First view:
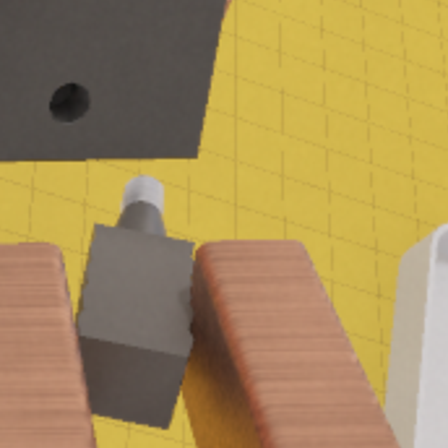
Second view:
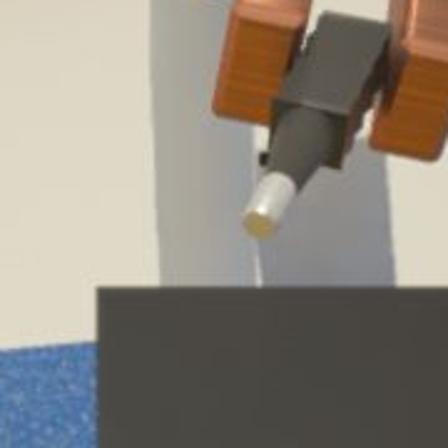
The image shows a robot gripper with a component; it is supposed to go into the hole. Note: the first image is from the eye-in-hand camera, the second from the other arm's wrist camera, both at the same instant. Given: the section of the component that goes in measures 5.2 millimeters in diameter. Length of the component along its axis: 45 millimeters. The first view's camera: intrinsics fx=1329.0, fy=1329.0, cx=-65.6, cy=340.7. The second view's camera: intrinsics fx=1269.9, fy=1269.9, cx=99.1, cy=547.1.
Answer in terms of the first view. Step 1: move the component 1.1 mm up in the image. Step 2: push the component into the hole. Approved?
Not yet. Tilt the component's back end 23° right, pivoting on its tip. Then make that move, and slide it straight in.
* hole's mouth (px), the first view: (69, 103)
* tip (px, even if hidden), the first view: (143, 192)
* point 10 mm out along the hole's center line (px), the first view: (92, 128)
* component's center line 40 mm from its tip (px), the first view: (127, 356)
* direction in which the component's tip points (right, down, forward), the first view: [0.17, -0.51, 0.84]
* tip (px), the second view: (259, 225)
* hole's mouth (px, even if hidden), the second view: (277, 392)
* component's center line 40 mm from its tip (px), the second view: (345, 61)
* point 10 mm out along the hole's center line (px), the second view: (271, 330)
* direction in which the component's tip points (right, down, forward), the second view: [-0.40, 0.75, -0.52]
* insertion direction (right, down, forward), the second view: [0.00, 0.85, -0.53]
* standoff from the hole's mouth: 29.8 mm
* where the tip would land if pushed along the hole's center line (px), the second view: (275, 398)
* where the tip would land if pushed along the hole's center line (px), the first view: (69, 111)

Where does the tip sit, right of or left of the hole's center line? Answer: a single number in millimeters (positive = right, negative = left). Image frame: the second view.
-0.3
